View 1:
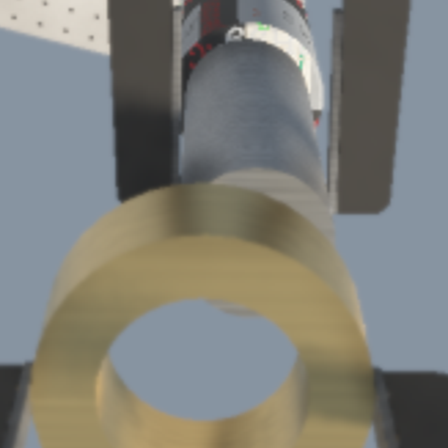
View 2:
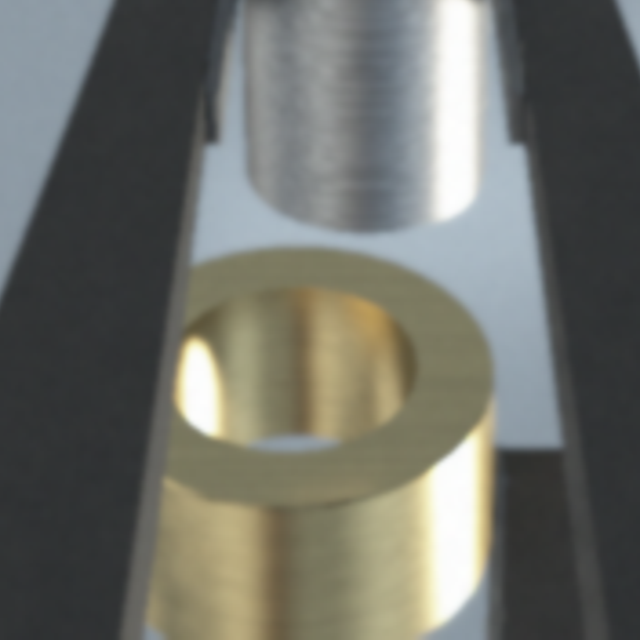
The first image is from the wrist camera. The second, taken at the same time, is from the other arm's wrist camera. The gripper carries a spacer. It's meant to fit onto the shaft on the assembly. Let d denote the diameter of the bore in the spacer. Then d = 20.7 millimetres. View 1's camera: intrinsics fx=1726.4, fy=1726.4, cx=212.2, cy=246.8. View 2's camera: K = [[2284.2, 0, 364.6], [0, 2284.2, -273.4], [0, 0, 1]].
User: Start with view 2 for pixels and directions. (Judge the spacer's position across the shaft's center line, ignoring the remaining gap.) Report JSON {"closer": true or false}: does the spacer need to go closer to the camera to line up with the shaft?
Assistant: {"closer": true}
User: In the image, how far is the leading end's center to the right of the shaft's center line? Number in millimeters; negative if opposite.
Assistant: -6
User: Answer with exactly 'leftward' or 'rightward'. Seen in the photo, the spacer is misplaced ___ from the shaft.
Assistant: leftward
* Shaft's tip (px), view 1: (256, 244)
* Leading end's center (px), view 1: (203, 332)
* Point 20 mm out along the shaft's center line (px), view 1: (260, 308)
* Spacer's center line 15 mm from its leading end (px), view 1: (202, 392)
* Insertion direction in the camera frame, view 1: [0.00, -0.34, 0.94]
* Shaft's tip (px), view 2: (365, 162)
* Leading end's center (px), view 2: (292, 364)
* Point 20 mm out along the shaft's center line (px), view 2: (365, 371)
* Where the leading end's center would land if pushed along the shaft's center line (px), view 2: (289, 146)
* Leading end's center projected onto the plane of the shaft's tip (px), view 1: (204, 261)
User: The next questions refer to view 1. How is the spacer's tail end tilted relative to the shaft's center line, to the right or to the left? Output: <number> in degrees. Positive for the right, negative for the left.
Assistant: 0.1
